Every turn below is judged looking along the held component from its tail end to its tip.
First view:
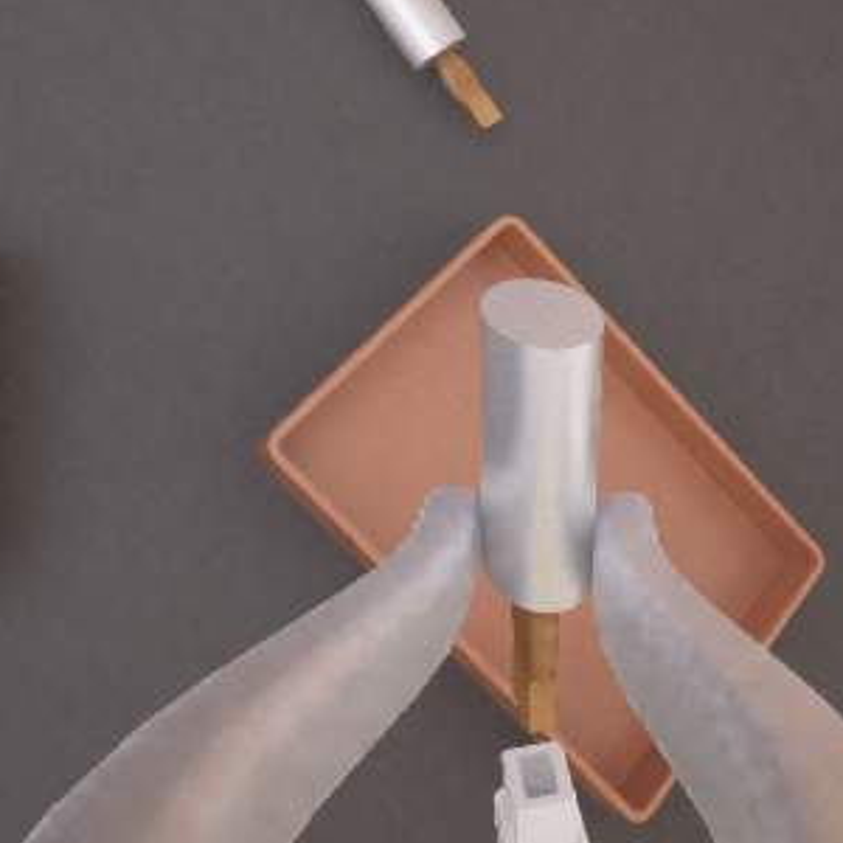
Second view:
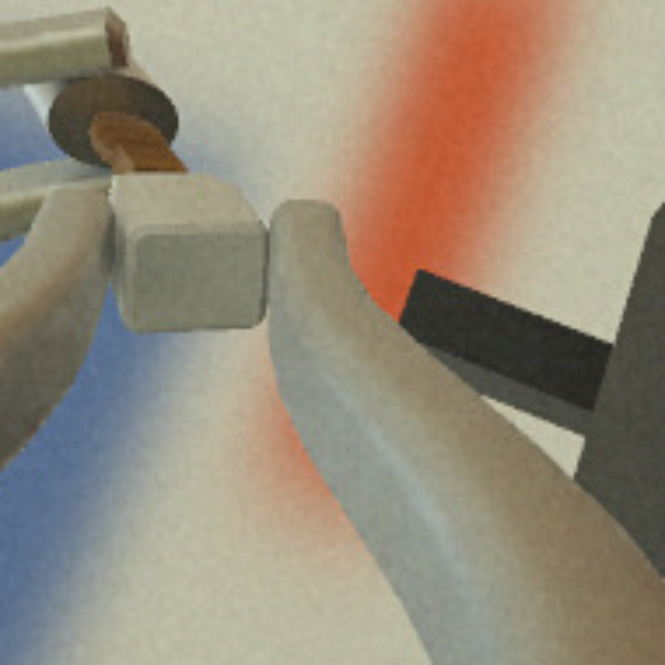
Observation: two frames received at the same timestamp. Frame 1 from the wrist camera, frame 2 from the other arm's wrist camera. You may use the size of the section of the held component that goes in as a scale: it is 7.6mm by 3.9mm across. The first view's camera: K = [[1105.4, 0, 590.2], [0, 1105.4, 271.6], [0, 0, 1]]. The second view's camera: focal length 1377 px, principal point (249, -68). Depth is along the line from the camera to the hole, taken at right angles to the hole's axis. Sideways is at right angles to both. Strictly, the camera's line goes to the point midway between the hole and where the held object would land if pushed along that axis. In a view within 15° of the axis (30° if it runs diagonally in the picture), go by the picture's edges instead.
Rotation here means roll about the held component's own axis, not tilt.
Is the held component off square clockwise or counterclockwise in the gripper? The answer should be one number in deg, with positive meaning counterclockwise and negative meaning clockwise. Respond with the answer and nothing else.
21.5
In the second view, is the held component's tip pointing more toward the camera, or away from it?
toward
